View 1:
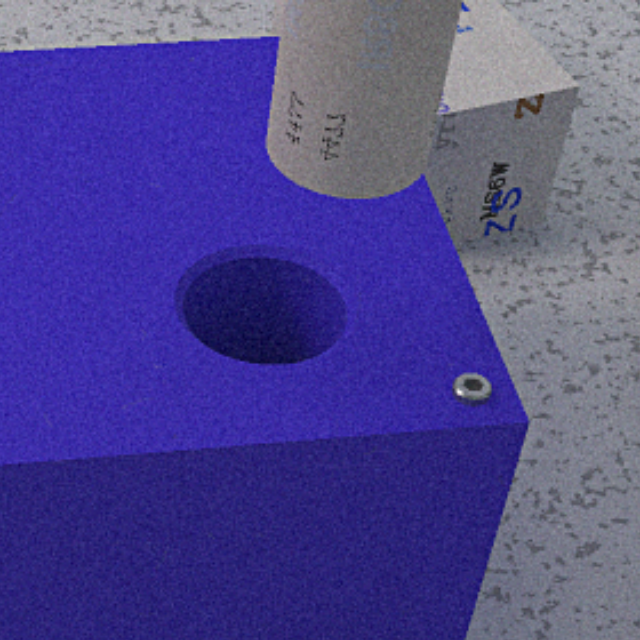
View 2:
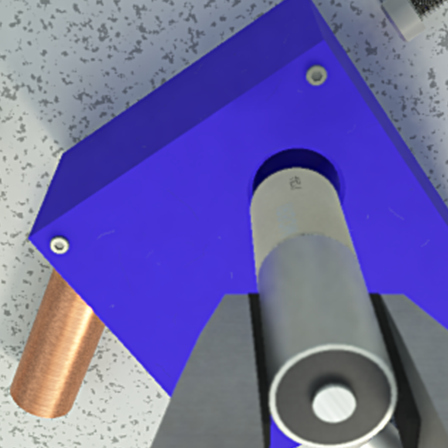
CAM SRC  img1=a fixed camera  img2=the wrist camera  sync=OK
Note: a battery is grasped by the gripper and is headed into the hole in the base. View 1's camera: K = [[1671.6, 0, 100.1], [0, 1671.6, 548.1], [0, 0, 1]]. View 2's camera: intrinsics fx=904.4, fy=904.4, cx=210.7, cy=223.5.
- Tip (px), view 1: (346, 151)
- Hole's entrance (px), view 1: (265, 302)
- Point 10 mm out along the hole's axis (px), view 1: (273, 238)
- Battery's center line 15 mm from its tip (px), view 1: (366, 34)
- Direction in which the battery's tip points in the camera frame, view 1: [-0.03, 0.65, 0.76]
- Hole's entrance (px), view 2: (296, 191)
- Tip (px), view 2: (294, 208)
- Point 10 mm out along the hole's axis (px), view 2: (299, 209)
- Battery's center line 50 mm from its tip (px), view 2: (321, 341)
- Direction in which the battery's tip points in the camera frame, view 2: [0.00, -0.43, 0.90]
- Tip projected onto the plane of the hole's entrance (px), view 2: (286, 165)
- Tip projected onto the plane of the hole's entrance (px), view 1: (321, 308)
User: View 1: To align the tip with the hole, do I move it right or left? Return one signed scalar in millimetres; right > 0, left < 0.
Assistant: -6.9
